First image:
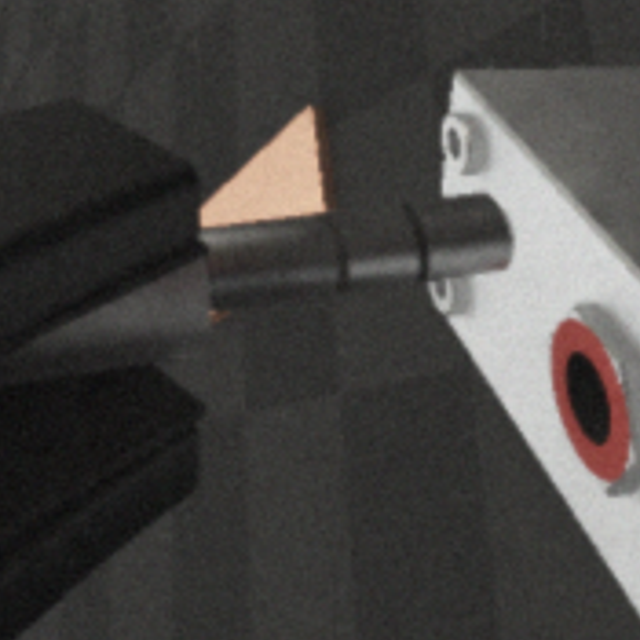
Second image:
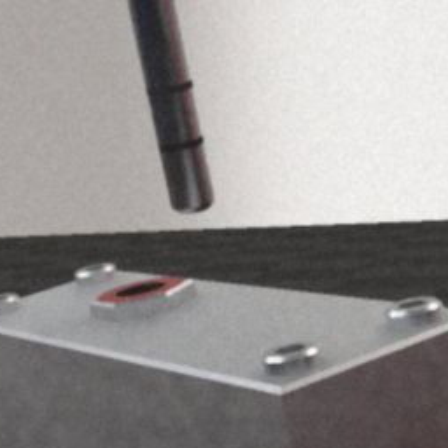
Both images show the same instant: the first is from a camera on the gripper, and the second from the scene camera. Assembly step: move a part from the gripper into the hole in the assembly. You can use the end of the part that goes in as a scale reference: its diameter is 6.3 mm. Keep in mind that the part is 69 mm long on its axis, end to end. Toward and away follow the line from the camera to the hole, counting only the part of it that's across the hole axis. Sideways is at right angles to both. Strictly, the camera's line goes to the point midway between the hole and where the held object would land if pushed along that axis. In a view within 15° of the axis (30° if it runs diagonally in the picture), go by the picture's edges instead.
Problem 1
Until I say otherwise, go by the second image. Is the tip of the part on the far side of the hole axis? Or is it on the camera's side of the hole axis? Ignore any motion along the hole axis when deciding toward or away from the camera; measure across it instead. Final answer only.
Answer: far side
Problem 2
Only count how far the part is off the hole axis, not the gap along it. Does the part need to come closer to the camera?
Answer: Yes.
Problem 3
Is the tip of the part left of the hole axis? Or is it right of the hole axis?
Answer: right
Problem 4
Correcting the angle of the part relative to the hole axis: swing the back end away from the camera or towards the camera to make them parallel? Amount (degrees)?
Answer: away, 5 deg
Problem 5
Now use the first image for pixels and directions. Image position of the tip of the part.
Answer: (500, 229)
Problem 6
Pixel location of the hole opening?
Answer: (588, 397)
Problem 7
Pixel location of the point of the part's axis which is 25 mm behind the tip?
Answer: (240, 265)
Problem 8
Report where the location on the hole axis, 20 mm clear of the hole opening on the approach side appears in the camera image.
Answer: (374, 410)
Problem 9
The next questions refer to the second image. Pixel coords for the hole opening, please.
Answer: (140, 289)
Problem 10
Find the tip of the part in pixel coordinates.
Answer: (194, 209)
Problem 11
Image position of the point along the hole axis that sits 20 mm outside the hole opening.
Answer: (105, 141)
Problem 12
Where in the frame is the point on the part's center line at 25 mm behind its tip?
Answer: (156, 26)
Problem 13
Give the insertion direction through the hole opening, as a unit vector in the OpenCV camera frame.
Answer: [0.20, 0.92, 0.35]
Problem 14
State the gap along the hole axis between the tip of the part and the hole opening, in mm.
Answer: 7.5 mm
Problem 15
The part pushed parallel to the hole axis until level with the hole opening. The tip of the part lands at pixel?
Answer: (206, 261)
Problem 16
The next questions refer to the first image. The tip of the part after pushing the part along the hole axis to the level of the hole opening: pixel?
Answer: (577, 226)
